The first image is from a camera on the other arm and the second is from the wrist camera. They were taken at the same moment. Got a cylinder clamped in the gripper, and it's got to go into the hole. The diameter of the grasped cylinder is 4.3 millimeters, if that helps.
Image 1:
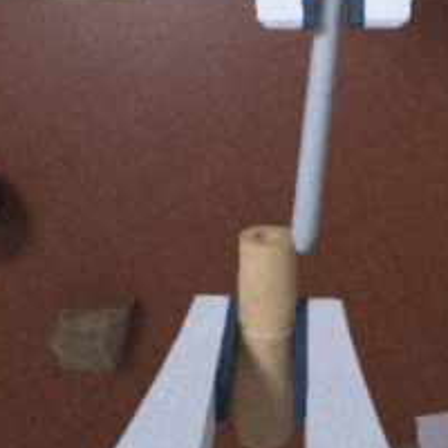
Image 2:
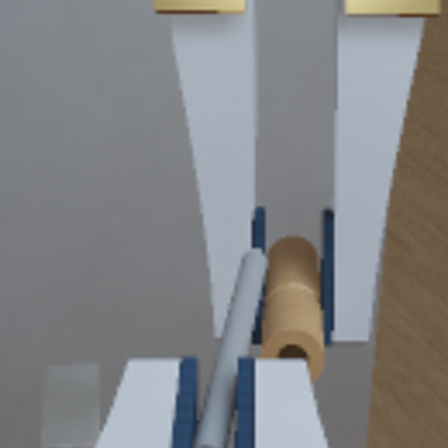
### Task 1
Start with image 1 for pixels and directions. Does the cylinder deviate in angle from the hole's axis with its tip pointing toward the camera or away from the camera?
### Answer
Toward
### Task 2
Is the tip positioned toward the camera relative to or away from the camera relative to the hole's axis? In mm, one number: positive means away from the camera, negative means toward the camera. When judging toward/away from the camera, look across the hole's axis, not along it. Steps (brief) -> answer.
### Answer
Image 1: tip at (302,249), hole at (268,236)
Image 2: tip at (256,253), hole at (292,359)
Let g be the gap along the axis, d the offset away from image 1's camera, and s the offset to the right in image 1
s ≈ 6.0 mm
In image 1 it looks -2.1 mm out along the axis: 0.94 g + 0.35 d - 0.01 s = -2.1
In image 2 it looks -16.6 mm out along the axis: 0.5 g + 0.87 d + 0.01 s = -16.6
Solving: g = 6.3 mm, d = -22.8 mm
Answer: -22.8
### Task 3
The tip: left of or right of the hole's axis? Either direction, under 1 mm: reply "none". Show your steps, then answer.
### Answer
Tip at (302,249), hole at (268,236)
Gap along the axis ≈ 6.4 mm
Pushed straight in, it lands at (301,288)
Its miss has a component of 33.4 px right
Scale that way ≈ 5.6 px/mm
Offset = 33.4 / 5.6 = 6.0 mm
Answer: Right
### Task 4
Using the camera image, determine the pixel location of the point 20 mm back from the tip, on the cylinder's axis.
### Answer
(316,126)
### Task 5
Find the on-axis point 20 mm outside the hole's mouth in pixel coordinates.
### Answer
(271,134)
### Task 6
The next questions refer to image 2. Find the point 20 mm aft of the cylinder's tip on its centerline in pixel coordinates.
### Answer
(239,321)
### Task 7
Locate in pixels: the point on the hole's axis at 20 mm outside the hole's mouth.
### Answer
(292,426)
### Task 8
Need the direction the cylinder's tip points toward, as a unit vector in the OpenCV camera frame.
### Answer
[0.11, -0.25, 0.96]
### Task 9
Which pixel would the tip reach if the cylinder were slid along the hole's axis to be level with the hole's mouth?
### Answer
(257,237)
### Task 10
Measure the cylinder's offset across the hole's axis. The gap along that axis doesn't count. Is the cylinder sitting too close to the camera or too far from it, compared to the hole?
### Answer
Too close
